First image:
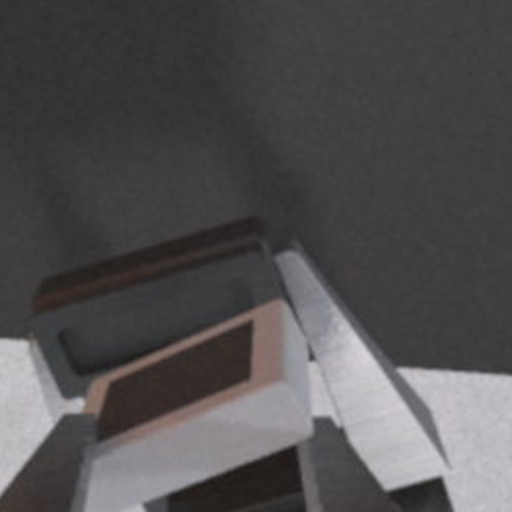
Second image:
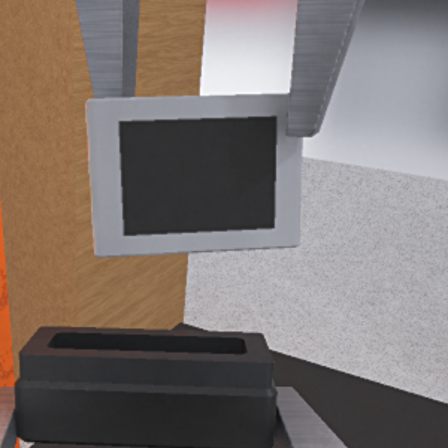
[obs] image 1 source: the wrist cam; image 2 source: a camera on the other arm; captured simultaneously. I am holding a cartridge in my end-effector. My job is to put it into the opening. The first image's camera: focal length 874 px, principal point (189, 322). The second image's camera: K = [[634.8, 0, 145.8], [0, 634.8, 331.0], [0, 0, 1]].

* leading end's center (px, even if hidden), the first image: (196, 364)
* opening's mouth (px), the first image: (157, 329)
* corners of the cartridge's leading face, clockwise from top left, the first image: (91, 383), (282, 298), (307, 344), (118, 424)
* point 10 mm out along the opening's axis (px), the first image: (154, 347)
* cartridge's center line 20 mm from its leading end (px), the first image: (189, 411)
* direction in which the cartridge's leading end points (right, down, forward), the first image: [0.09, -0.45, 0.89]
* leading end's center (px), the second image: (195, 248)
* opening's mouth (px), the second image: (147, 342)
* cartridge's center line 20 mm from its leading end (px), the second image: (193, 167)
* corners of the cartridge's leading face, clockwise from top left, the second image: (95, 250), (282, 240), (299, 247), (97, 258)
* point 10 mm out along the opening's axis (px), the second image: (148, 306)
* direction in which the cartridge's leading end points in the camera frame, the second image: [0.04, 0.96, 0.28]
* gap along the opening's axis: 25.3 mm
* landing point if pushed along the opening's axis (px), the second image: (191, 343)
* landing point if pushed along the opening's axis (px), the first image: (199, 316)
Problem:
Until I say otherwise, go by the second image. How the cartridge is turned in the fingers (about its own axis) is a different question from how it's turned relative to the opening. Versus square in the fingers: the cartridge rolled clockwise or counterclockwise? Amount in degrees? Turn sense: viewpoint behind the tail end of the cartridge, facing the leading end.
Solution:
29 degrees counterclockwise
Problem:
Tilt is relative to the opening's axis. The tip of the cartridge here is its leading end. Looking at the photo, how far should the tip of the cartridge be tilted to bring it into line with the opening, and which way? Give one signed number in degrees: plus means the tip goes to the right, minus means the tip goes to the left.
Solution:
-3°
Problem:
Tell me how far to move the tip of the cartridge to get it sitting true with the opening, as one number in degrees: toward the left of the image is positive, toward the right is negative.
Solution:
3°
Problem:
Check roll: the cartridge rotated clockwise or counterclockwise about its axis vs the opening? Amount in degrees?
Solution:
10 degrees counterclockwise
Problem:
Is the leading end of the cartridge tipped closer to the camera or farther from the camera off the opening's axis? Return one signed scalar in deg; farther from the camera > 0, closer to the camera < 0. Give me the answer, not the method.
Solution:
0
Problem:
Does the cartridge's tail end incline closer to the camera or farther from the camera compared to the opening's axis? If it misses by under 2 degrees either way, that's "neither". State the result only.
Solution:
neither
